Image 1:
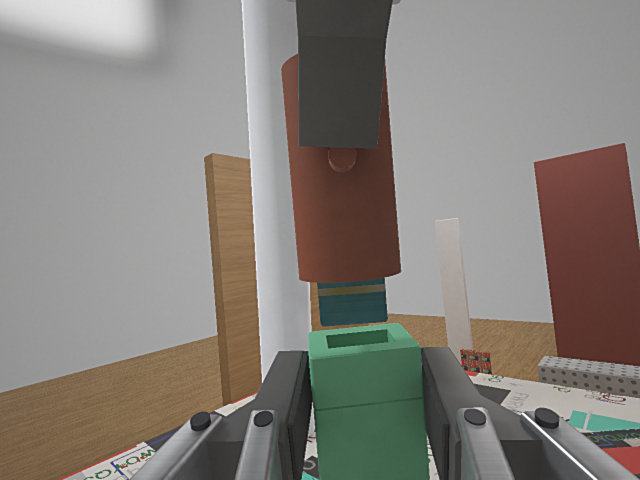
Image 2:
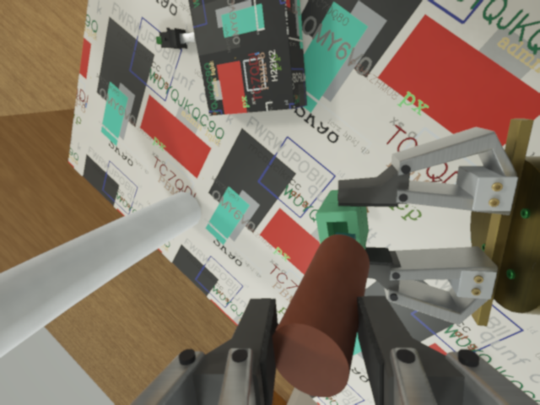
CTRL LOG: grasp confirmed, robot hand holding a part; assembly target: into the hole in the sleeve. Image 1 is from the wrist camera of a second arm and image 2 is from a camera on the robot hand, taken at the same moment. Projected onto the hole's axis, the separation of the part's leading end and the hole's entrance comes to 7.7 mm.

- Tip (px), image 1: x=353, y=319
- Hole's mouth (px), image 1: x=359, y=338
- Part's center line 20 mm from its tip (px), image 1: x=347, y=252
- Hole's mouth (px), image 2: x=338, y=238
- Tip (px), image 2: x=346, y=248
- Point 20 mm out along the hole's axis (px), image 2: x=331, y=256
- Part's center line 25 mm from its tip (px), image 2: x=337, y=274
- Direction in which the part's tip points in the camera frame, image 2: [0.38, -0.34, 0.86]
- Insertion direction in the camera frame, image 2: [0.37, -0.34, 0.86]
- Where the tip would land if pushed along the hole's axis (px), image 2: x=348, y=241
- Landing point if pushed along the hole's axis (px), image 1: x=355, y=344
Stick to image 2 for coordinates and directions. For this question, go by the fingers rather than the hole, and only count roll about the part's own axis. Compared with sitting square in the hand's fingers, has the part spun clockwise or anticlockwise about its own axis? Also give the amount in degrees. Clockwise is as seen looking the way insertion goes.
1 deg anticlockwise
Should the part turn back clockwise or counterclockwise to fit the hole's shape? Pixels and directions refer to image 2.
counterclockwise
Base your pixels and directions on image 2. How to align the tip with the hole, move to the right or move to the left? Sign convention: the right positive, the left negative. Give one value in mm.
-5.6
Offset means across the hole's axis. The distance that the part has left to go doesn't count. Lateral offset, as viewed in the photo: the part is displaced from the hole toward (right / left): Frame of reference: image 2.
Right
